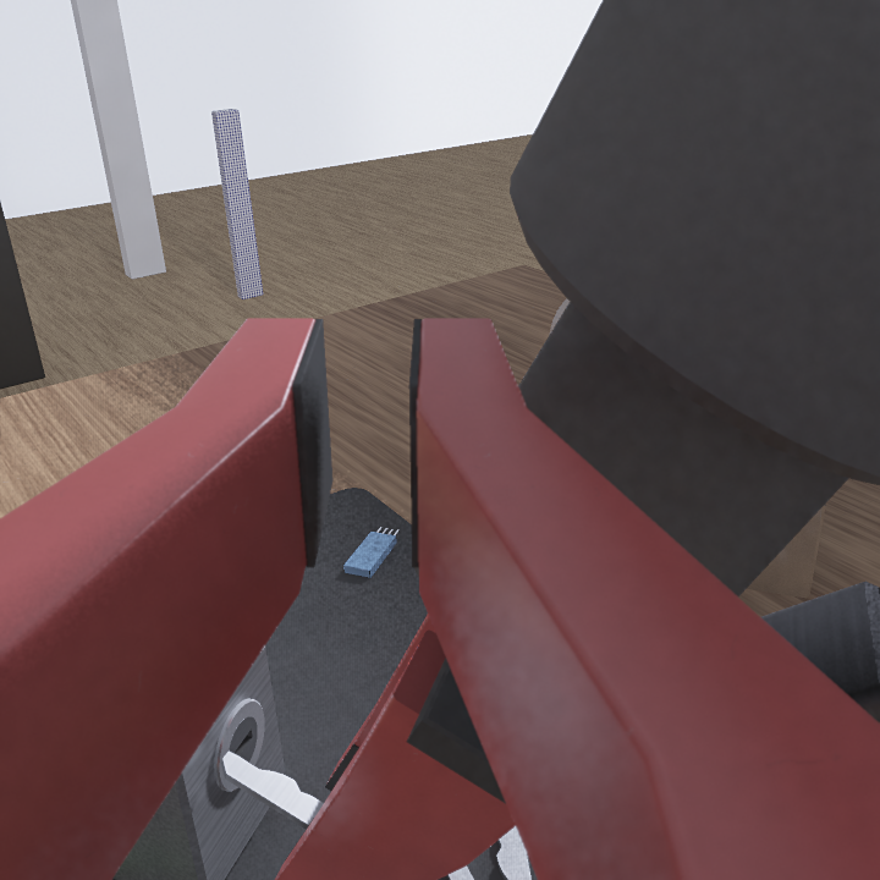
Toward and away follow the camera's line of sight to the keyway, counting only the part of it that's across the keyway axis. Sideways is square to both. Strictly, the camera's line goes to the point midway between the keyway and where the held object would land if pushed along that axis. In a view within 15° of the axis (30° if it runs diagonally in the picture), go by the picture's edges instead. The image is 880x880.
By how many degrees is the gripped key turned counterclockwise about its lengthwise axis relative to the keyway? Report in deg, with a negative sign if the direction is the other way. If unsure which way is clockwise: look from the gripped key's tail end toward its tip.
0
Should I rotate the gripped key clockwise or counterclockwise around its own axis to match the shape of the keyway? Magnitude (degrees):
0°
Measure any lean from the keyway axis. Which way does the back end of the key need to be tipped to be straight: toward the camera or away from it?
The back end needs to be tipped toward the camera.
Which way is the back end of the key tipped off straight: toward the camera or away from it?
The back end is tipped away from the camera.
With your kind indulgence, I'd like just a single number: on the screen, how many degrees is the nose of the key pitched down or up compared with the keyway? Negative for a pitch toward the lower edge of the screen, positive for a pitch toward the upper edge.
+16°
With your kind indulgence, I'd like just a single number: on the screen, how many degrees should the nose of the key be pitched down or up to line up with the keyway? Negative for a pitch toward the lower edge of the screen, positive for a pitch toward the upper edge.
-16°
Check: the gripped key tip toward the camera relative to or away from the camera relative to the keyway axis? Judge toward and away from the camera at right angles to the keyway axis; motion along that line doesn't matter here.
toward
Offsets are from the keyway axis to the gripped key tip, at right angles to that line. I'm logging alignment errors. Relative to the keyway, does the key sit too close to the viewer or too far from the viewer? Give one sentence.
It sits too close to the viewer.
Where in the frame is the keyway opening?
(243, 745)
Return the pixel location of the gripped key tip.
(224, 757)
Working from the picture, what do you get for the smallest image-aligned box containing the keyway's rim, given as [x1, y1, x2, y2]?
[233, 728, 252, 761]
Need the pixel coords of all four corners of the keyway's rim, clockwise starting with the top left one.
(250, 728), (252, 737), (235, 761), (233, 753)
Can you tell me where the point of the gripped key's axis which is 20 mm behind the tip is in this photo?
(297, 802)
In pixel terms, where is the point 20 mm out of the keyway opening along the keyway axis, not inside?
(316, 763)
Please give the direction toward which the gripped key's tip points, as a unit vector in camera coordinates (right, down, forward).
[-0.87, -0.45, 0.19]
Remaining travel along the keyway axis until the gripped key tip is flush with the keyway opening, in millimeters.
2 mm
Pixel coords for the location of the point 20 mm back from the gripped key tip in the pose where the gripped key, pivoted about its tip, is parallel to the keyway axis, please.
(301, 777)
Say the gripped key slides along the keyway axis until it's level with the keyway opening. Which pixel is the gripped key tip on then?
(217, 755)
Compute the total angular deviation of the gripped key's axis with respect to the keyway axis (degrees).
21°
